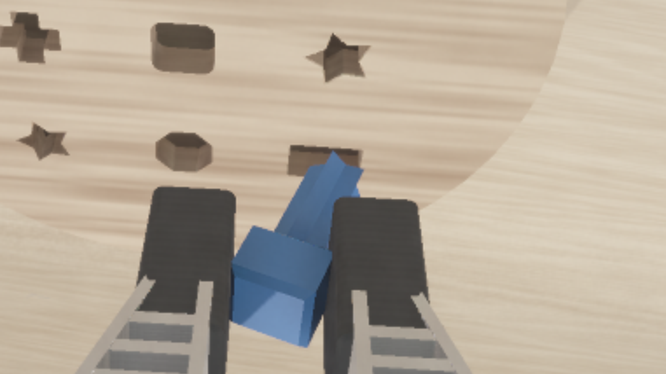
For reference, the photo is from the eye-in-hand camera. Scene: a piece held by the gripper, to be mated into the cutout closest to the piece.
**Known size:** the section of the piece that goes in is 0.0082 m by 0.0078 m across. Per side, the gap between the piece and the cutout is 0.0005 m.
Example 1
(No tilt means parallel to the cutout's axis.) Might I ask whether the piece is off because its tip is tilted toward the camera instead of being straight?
No
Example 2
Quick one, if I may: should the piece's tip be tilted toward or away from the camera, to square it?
Toward
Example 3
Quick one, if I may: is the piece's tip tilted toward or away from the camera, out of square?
Away
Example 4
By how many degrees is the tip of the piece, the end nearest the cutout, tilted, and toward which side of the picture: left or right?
19° to the right
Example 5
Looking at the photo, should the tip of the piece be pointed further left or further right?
It should be pointed further left.
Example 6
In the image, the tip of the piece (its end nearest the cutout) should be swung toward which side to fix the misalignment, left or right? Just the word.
left
